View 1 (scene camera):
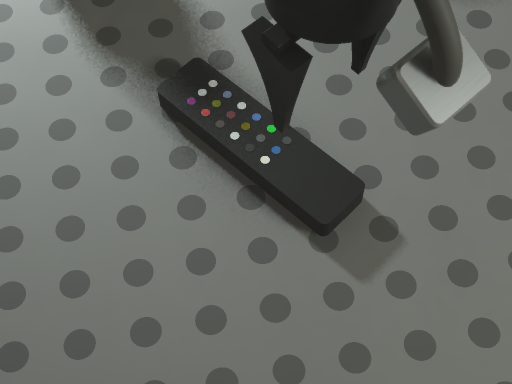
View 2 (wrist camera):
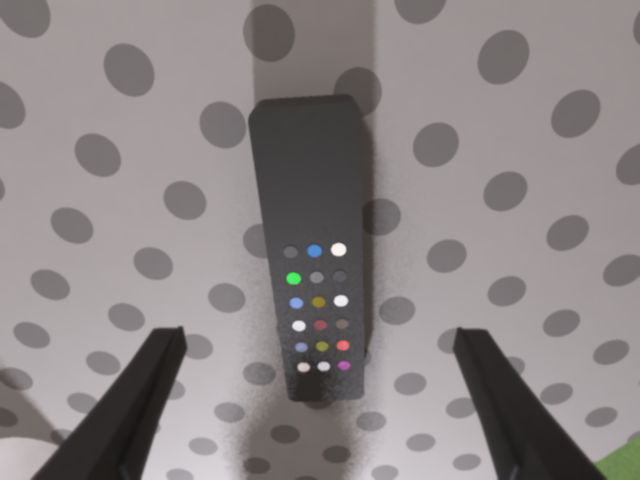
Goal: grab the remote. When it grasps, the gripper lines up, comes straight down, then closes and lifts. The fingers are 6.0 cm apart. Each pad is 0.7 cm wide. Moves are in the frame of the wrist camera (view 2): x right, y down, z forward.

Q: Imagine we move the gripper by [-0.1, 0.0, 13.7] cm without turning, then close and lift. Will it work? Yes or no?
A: Yes

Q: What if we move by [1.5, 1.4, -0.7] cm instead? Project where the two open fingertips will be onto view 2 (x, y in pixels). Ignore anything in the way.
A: [245, 413] and [537, 414]

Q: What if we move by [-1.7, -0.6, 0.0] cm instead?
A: [109, 311] and [378, 312]

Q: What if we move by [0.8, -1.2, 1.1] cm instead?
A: [233, 279] and [472, 280]

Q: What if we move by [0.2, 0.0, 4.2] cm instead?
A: [232, 306] and [416, 307]
